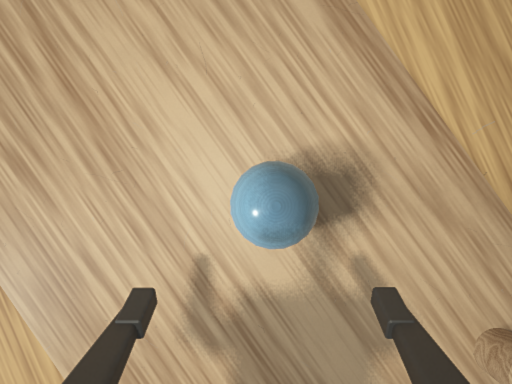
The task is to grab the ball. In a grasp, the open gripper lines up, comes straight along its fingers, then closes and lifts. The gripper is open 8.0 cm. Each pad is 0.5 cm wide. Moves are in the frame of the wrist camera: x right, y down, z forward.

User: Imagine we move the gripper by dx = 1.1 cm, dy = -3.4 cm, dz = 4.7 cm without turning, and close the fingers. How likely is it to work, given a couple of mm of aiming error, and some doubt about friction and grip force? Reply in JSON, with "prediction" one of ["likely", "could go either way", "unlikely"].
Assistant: {"prediction": "likely"}
